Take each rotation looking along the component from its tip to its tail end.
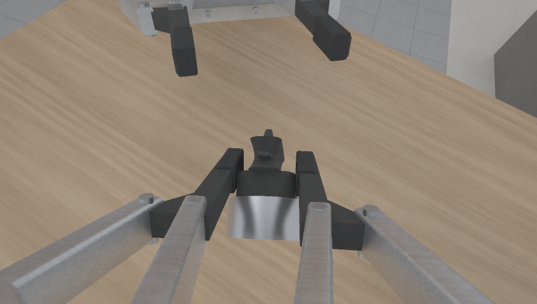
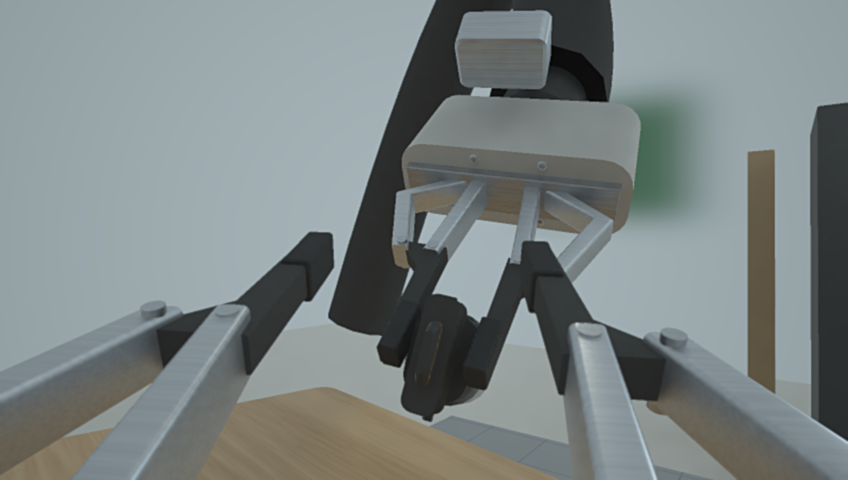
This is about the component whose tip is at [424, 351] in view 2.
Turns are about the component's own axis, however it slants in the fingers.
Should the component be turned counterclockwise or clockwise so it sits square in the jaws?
counterclockwise
